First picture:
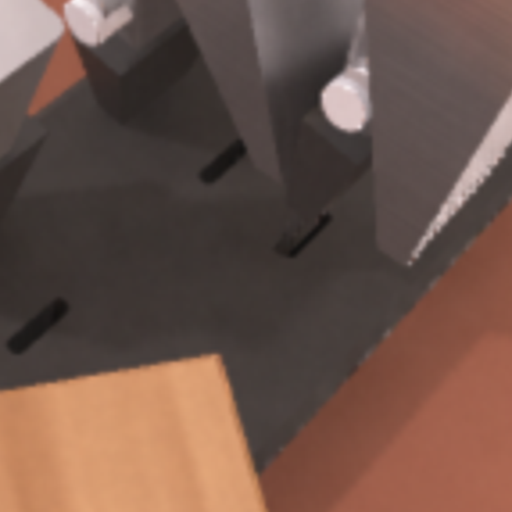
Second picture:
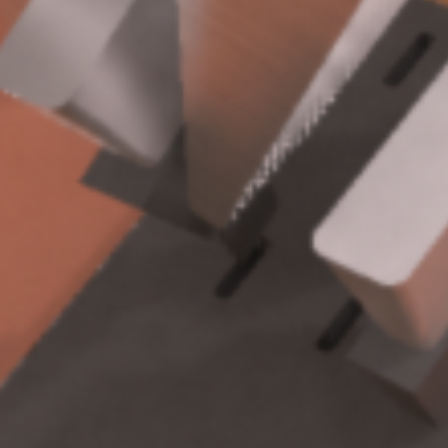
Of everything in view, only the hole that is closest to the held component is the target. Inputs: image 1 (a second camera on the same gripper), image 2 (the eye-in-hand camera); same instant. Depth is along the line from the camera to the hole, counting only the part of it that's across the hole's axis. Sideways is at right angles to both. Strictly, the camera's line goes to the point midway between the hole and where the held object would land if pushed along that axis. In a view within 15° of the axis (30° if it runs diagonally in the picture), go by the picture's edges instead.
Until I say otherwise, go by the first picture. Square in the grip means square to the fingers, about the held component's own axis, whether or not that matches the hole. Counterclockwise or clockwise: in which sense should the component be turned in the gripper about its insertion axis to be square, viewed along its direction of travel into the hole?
Clockwise

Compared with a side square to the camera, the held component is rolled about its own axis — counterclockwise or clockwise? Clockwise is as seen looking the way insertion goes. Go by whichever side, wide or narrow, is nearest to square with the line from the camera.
Clockwise

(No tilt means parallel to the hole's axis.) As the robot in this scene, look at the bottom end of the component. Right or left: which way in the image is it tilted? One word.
left

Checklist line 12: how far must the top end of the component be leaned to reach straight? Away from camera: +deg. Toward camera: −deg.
-10°

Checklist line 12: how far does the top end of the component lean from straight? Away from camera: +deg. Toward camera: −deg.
10°

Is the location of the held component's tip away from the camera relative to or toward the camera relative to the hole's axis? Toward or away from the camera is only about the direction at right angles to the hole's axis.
Toward

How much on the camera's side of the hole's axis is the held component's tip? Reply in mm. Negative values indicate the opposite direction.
+3.1
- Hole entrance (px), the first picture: (306,232)
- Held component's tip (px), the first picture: (295,236)
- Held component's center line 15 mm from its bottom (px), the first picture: (342,160)
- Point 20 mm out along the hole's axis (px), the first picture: (351,146)
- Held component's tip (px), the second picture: (256,230)
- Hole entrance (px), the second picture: (242,267)
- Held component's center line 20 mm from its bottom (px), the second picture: (196,133)
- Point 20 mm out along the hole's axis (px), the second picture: (203,150)
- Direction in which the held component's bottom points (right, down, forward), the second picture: [0.31, 0.32, 0.89]
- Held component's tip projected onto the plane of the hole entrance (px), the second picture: (261,246)
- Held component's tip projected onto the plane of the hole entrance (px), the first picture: (289,247)

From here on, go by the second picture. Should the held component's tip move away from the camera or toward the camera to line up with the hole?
Toward

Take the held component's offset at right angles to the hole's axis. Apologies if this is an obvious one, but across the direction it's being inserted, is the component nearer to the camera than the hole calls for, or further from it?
further
